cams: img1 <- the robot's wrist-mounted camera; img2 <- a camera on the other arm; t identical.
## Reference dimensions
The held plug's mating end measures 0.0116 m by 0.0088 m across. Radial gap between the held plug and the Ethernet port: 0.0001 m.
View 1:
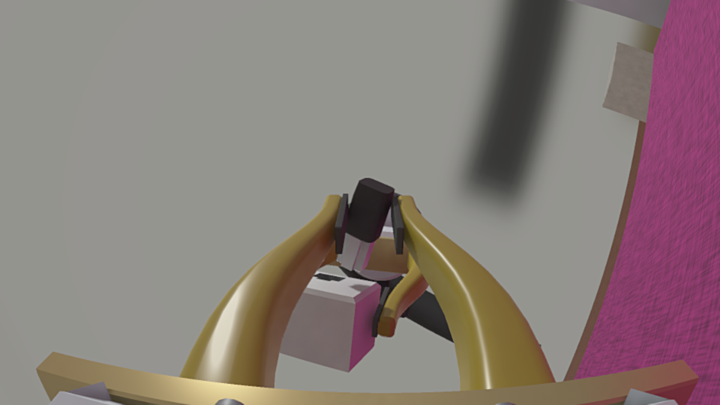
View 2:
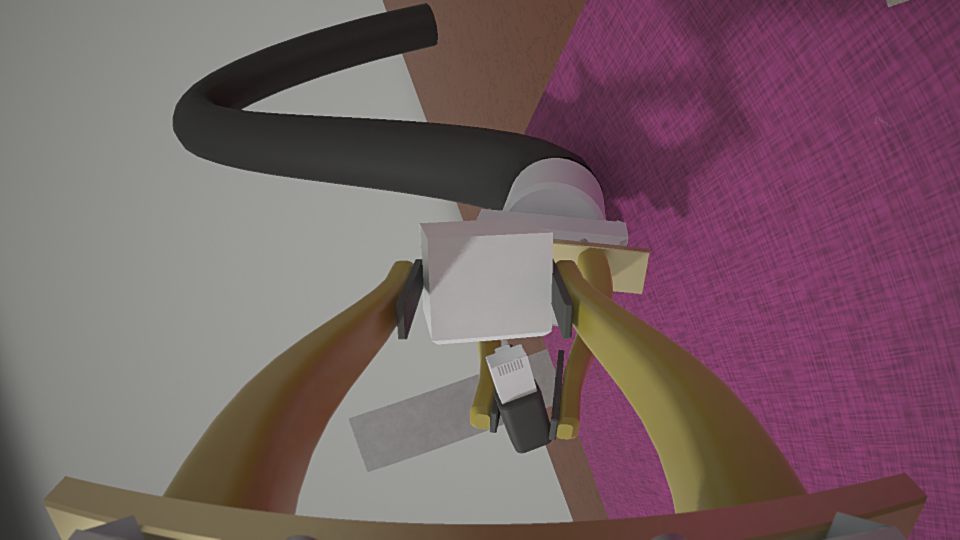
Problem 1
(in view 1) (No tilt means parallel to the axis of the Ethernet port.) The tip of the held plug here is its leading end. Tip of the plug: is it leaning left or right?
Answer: Left.

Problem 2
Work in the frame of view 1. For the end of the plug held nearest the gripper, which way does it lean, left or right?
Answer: right

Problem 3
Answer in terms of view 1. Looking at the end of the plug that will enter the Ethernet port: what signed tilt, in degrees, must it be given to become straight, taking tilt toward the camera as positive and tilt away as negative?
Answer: 17.4°

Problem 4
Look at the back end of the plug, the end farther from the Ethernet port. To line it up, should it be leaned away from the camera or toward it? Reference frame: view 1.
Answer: Away

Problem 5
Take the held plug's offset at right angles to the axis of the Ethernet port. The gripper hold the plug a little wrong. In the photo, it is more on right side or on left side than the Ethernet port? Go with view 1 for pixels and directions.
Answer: Right side

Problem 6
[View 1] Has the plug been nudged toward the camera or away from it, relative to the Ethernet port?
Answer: Toward it

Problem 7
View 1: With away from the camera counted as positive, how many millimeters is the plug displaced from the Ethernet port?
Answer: -3.2 mm
